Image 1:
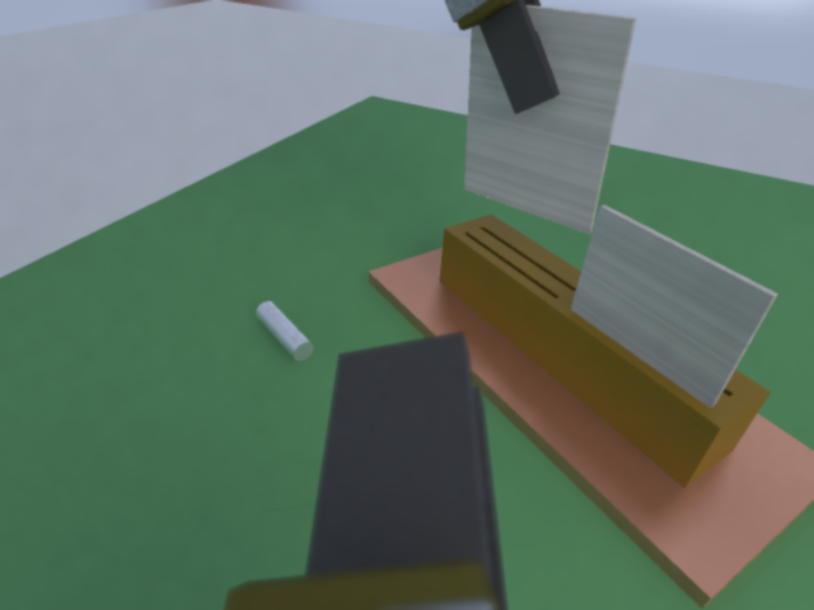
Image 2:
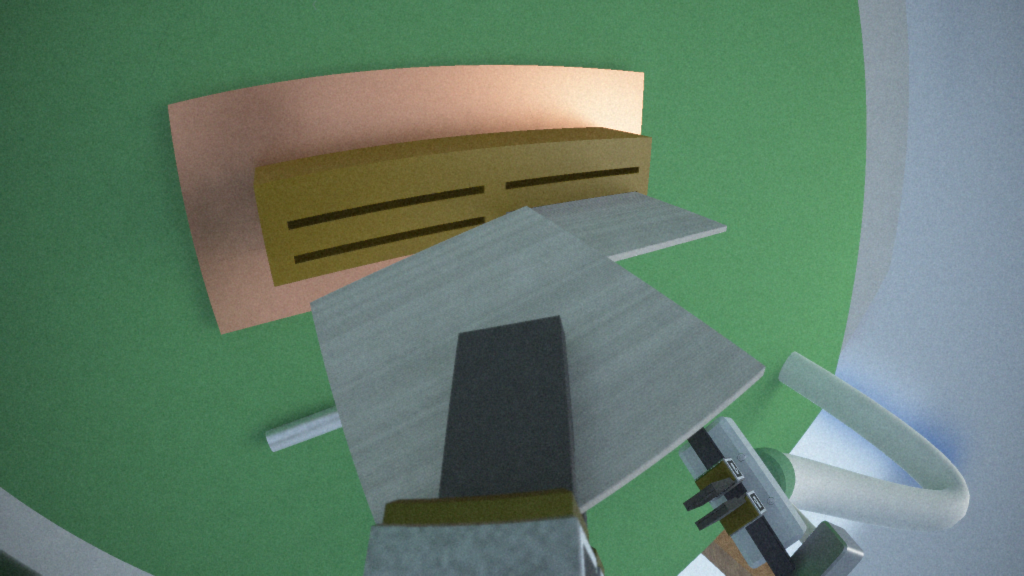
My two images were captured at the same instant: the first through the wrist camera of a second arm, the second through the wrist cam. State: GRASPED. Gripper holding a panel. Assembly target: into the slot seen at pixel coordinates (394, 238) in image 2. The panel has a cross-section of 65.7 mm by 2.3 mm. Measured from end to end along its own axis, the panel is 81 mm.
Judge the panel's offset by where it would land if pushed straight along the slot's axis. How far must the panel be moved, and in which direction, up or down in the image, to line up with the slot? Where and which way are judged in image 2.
4 mm down
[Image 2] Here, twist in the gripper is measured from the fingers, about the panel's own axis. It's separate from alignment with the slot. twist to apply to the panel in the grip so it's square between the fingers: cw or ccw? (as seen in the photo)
ccw
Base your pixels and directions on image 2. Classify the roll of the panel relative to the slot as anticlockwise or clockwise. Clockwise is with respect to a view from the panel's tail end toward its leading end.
Anticlockwise
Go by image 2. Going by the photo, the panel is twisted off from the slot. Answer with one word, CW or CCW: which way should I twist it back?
CW
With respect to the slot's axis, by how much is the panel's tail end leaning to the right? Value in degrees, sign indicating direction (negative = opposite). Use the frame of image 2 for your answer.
-2
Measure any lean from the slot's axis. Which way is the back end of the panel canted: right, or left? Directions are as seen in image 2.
It's canted left.
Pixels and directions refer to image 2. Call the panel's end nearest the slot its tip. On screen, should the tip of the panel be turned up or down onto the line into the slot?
down
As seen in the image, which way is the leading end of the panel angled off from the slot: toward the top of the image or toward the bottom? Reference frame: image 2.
top
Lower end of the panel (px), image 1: [523, 209]
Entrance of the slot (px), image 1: [507, 261]
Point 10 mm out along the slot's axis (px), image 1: [510, 243]
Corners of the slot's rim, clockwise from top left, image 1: [462, 232], [466, 231], [559, 296], [555, 298]
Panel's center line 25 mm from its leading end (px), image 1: [529, 156]
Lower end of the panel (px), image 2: [422, 254]
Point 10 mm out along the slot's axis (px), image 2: [403, 247]
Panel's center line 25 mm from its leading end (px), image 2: [458, 298]
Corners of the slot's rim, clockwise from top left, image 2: [294, 256], [484, 216], [484, 223], [296, 264]
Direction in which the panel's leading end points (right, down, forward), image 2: [-0.48, -0.46, 0.75]
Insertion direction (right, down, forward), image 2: [-0.51, -0.39, 0.77]
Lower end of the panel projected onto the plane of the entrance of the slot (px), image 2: [394, 226]
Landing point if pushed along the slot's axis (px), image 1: [513, 260]
